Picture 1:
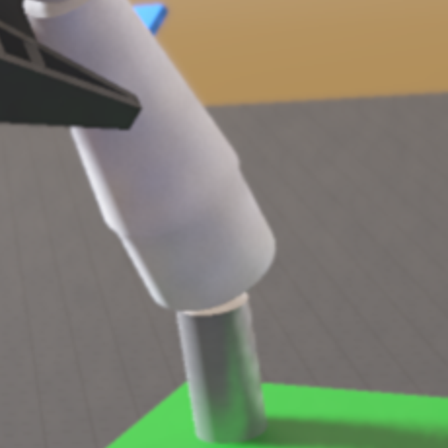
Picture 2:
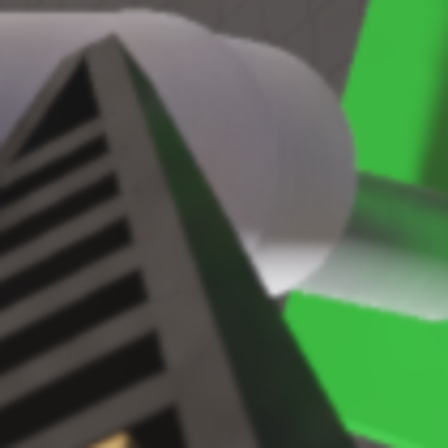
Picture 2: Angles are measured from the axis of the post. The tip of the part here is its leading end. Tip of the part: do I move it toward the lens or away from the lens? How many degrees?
Toward the lens, 23°
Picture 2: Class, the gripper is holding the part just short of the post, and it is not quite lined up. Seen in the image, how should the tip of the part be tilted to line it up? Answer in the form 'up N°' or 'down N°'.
down 5°
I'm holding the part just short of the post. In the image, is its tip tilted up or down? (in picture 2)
Up
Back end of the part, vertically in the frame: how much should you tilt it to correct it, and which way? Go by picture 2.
5°, up
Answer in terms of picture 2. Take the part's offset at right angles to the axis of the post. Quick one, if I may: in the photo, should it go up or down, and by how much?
Down, 2.7 mm
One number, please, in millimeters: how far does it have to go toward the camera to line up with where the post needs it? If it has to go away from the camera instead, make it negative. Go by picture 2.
-2.5 mm
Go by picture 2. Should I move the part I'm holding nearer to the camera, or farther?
I should move it farther.
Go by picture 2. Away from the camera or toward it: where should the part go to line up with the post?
Away from it
